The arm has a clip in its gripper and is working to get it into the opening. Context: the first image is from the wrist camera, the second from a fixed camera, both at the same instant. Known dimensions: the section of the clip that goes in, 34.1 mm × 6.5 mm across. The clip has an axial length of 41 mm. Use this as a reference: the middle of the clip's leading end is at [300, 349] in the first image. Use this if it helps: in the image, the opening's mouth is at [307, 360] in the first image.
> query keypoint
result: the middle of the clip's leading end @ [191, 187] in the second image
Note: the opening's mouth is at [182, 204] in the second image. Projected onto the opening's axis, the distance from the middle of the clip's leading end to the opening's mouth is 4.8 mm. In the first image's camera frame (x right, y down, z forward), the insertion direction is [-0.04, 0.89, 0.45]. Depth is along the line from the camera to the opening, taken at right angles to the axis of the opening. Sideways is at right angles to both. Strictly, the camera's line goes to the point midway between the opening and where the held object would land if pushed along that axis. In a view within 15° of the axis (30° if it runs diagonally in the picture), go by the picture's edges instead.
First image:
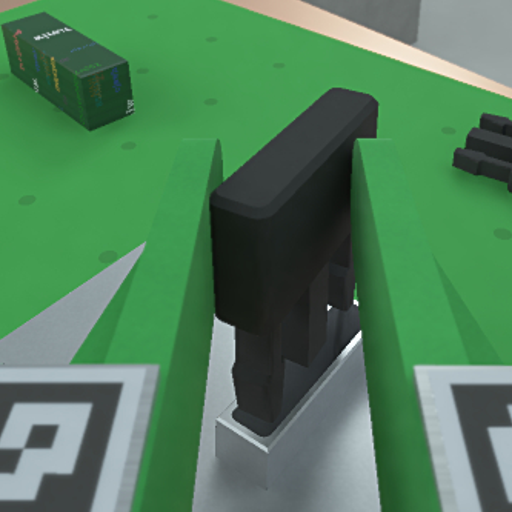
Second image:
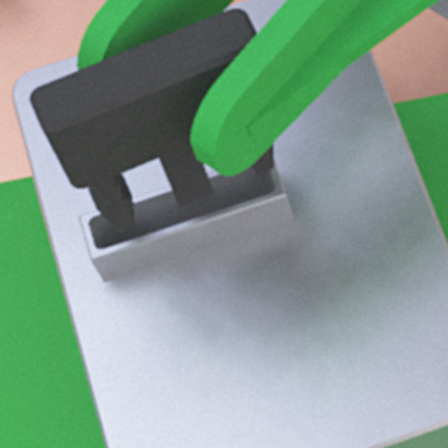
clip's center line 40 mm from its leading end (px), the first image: [303, 144]
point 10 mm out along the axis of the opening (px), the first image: [311, 316]
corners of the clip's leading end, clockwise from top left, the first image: [322, 289], [354, 300], [272, 424], [235, 407]
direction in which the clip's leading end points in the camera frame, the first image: [0.00, 0.89, 0.45]
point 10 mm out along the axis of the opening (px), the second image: [169, 178]
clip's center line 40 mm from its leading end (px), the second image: [145, 69]
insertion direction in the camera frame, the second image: [0.06, 0.43, 0.90]
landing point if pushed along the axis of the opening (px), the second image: [196, 199]
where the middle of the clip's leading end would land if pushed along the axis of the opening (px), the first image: [298, 370]
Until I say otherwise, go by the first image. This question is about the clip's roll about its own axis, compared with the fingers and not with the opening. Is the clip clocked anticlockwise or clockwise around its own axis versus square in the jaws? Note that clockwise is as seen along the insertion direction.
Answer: clockwise
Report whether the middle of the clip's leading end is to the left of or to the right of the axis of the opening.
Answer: left
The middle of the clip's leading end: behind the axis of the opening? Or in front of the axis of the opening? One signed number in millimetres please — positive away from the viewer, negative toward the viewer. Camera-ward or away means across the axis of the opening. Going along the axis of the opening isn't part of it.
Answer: -2.5
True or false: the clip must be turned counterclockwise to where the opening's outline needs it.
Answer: False
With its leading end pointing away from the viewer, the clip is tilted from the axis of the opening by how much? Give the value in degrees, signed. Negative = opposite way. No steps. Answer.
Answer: +0.7
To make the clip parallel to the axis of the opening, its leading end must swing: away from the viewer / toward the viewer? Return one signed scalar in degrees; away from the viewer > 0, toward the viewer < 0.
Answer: -0.7
